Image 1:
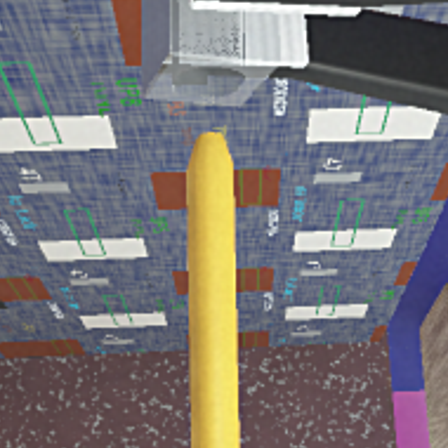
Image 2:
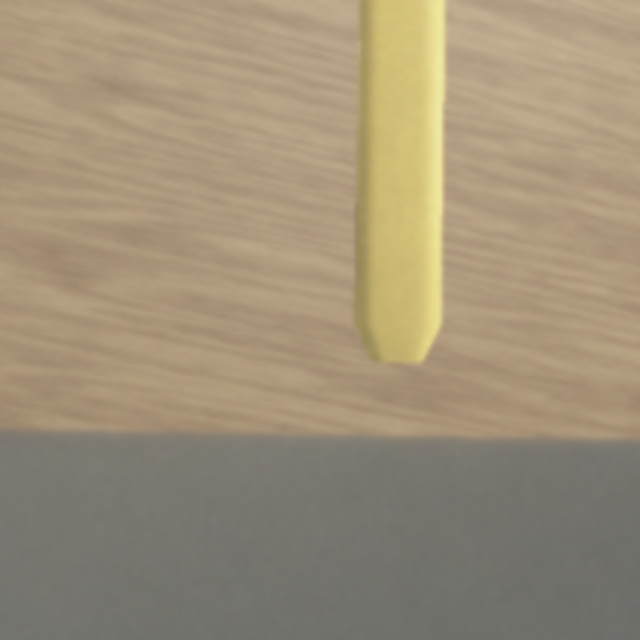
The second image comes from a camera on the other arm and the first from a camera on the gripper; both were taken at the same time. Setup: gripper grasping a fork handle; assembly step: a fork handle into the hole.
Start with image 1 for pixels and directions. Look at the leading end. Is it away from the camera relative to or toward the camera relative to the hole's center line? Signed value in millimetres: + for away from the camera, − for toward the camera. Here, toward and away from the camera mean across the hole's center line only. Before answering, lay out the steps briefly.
Image 1: leading end at (208, 138), hole at (208, 83)
Image 2: leading end at (396, 361), hole at (315, 460)
Let g be the gap along the axis, d the offset away from image 1's camera, and s the offset to the right in image 1
s ≈ -0.1 mm
In image 1 it looks 7.1 mm out along the axis: 0.95 g + 0.32 d = 7.1
In image 2 it looks 8.4 mm across the axis (right is positive): -0.99 d + 0.16 s = 8.4
Solving: g = 10.3 mm, d = -8.5 mm
So: -8.5
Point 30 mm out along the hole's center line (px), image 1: (212, 292)
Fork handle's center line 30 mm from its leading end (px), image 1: (213, 362)
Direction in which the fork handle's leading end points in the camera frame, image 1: [-0.03, -1.00, 0.07]
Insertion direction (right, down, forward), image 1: [-0.03, -1.00, 0.07]
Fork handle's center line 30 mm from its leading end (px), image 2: (400, 84)
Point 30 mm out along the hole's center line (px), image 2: (321, 175)
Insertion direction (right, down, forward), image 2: [-0.01, 1.00, -0.07]
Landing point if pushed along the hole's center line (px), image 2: (394, 459)
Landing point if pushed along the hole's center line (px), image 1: (207, 62)
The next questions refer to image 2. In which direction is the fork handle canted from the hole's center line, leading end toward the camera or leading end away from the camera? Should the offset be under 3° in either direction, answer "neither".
neither
